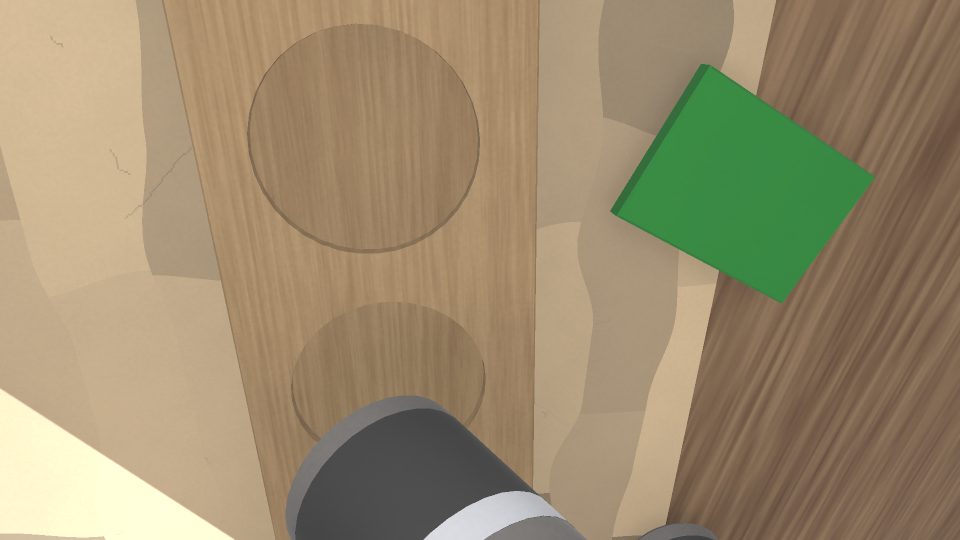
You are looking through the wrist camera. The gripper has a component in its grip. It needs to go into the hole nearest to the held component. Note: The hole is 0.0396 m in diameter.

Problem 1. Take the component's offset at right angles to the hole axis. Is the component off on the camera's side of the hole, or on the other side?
the other side

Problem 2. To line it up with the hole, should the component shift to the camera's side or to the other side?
the camera's side

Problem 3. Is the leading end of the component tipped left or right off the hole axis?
left

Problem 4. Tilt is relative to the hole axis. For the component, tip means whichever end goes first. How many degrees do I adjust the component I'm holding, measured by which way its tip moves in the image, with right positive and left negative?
26°

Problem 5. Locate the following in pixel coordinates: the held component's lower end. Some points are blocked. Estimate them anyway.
[375, 475]

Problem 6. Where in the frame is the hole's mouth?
[391, 388]

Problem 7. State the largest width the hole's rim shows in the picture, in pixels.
195 px

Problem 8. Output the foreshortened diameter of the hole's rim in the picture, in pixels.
162 px

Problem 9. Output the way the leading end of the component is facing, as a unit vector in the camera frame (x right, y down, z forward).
[-0.58, -0.31, 0.75]

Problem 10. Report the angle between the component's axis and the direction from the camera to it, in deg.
47°

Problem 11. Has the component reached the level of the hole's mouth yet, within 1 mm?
no

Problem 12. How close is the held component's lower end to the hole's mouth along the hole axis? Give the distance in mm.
15.0 mm

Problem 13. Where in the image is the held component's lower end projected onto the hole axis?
[393, 435]

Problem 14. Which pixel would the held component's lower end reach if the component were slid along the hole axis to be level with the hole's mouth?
[374, 425]
